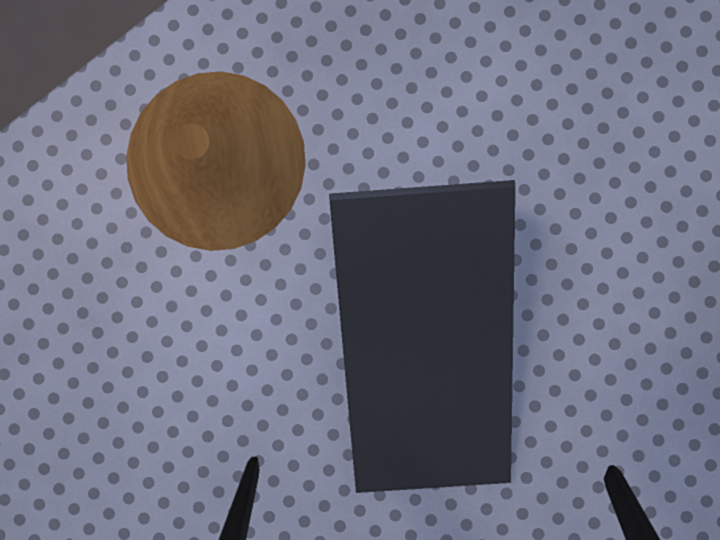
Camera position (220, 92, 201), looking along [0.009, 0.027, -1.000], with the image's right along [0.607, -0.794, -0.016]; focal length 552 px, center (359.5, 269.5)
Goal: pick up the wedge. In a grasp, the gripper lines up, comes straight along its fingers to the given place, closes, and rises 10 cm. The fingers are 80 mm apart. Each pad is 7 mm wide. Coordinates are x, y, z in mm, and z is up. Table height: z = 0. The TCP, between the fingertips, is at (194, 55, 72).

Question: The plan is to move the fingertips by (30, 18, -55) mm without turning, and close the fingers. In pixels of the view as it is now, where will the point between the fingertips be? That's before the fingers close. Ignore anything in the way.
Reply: (424, 305)

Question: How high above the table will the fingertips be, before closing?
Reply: 17 mm

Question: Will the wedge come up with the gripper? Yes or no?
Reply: Yes

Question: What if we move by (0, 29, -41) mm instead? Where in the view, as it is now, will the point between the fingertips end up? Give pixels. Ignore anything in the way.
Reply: (341, 365)

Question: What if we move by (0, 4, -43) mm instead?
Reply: (404, 413)

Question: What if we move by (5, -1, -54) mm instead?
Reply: (424, 401)

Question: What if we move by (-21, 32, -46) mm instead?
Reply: (293, 410)

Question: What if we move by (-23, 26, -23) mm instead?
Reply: (294, 446)

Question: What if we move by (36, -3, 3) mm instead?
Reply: (542, 353)

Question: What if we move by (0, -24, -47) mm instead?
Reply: (476, 465)

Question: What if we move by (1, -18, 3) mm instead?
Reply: (499, 520)
